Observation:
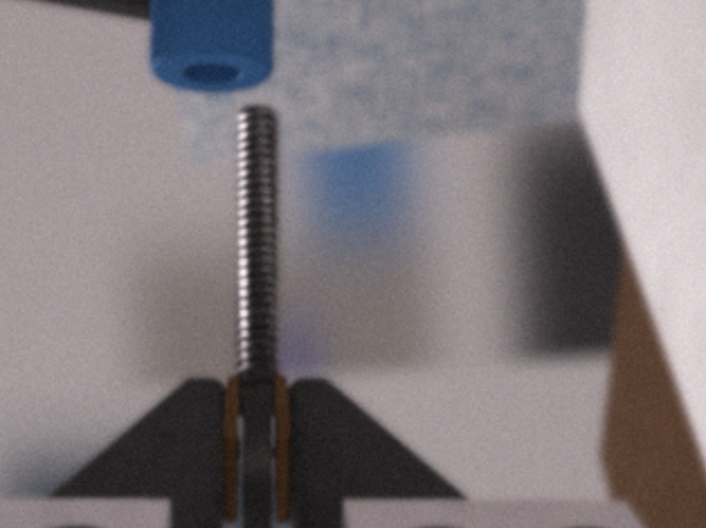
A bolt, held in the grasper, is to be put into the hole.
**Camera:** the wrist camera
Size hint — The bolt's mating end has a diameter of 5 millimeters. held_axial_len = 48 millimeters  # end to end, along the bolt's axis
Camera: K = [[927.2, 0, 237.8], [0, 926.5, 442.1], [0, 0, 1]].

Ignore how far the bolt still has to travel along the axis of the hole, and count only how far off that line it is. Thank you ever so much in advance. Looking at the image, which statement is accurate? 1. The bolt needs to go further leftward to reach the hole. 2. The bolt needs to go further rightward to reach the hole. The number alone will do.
1
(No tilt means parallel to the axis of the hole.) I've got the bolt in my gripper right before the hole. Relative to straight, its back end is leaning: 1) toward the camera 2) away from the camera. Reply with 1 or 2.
1
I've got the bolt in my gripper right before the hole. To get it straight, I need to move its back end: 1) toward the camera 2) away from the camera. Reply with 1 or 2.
2
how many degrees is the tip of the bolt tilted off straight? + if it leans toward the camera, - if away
-15.2°
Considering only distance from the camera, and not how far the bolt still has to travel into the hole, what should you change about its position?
Move it closer to the camera
